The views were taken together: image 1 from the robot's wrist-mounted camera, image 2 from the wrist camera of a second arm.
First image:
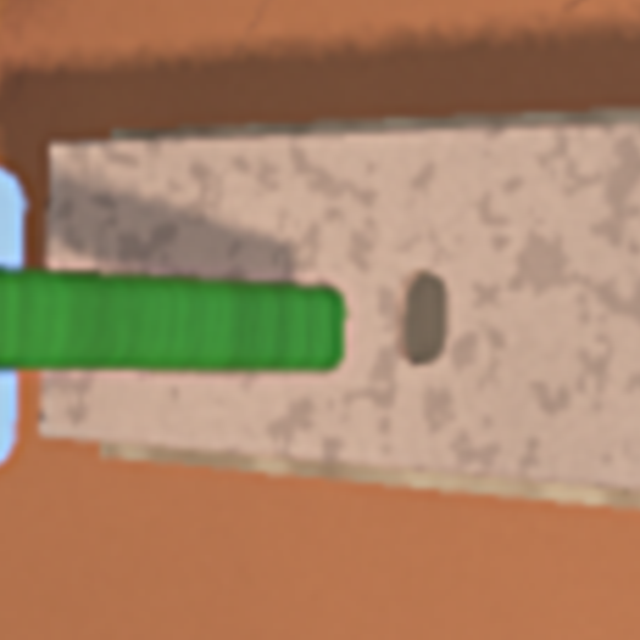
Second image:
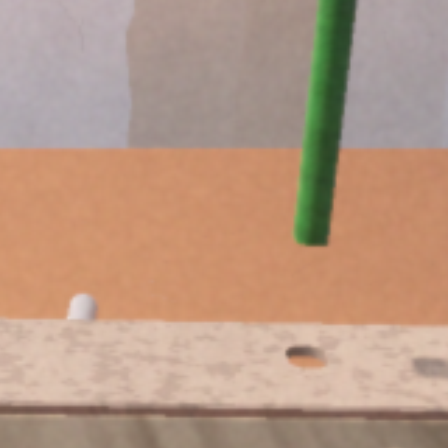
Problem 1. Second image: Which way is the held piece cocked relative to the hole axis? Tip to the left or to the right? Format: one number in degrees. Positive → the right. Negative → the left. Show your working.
Tip at [310, 238]
20 mm back along its center line: [329, 75]
If it were straight, that would be at [320, 74]
The difference has a component of 8.2 px to the right
At about 8.56 px/mm, that's 8.2 / 8.56 = 1.0 mm
Its rear end leans asin(1.0 / 20) = 3° that way, so its tip points to the left
Answer: -3

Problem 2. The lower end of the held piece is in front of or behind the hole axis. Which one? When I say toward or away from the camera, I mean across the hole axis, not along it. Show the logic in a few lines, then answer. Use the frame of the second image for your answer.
The second image: tip at [310, 238], hole at [306, 356]
The first image: tip at [324, 328], hole at [421, 317]
Let g be the gap along the axis, d the offset away from the second image's camera, and s the offset to the right in the second image
s ≈ -0.5 mm
In the second image it looks 14.4 mm out along the axis: 0.94 g + 0.35 d = 14.4
In the first image it looks 1.2 mm across the axis (down is positive): 0.99 d - 0.13 s = 1.2
Solving: g = 14.9 mm, d = 1.1 mm
Answer: Behind

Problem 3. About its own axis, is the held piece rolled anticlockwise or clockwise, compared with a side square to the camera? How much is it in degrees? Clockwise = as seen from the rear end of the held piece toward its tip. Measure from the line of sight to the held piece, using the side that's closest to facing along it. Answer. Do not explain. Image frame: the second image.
9° anticlockwise

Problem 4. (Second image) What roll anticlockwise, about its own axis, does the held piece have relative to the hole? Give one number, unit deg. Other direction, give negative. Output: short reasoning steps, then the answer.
Across its tip, its midline runs from [293, 237] to [326, 240]
Matched to the hole, that would run from [293, 237] to [326, 240]
So it's rolled about 0°
Answer: 0
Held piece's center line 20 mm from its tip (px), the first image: [159, 323]
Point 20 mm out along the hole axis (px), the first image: [285, 310]
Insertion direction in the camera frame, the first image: [0.70, 0.04, 0.72]
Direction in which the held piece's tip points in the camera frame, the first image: [0.73, 0.03, 0.68]
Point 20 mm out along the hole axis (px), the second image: [316, 200]
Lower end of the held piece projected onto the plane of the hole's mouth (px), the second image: [303, 353]
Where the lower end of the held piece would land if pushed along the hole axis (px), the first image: [424, 332]
